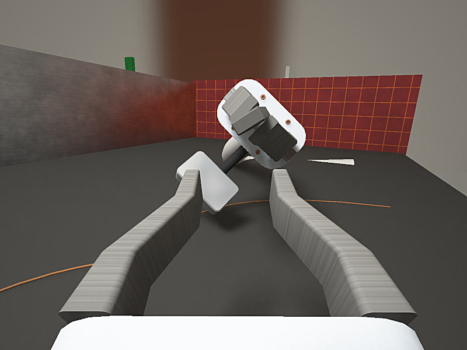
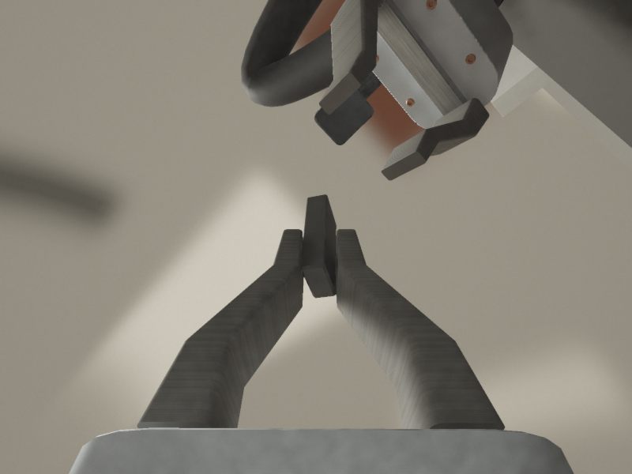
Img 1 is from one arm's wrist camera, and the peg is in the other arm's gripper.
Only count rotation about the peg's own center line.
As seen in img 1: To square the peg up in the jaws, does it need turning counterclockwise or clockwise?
Counterclockwise
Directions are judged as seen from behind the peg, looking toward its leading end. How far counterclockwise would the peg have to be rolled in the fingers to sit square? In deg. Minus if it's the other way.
-14
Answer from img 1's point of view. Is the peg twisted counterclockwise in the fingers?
No
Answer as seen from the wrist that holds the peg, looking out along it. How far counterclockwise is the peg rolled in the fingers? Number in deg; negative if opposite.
14
